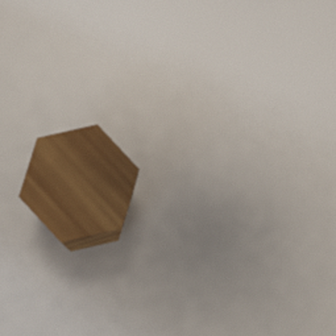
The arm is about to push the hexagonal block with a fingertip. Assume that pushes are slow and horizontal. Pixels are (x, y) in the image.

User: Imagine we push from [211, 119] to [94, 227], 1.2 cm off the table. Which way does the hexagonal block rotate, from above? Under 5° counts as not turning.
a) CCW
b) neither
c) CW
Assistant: c
